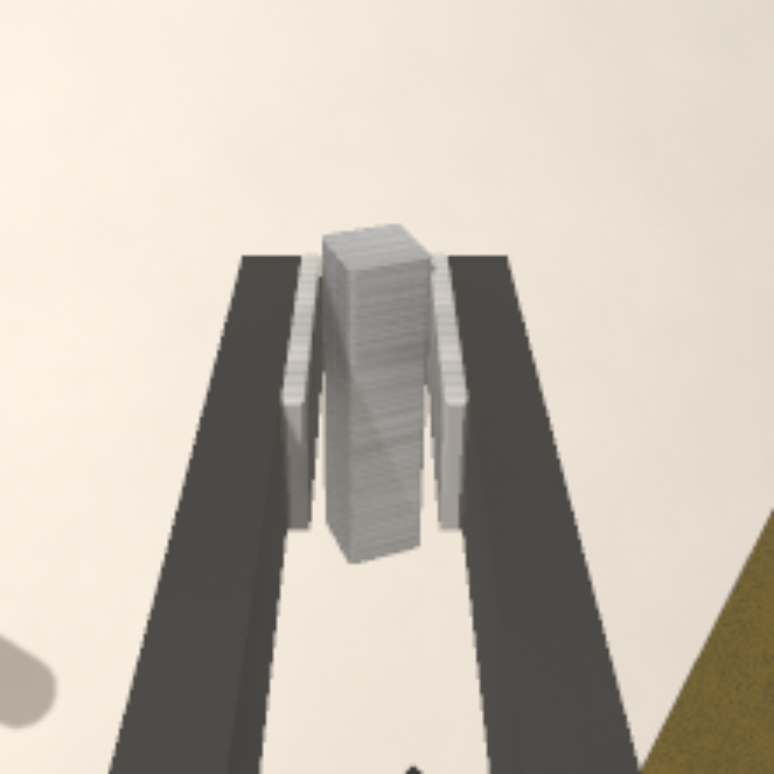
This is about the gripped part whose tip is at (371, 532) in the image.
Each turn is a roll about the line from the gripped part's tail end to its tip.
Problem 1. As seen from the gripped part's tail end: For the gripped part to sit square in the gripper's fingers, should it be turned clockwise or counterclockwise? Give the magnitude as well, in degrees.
22° clockwise

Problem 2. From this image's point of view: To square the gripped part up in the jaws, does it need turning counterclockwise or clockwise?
clockwise

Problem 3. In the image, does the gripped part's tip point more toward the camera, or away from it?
away
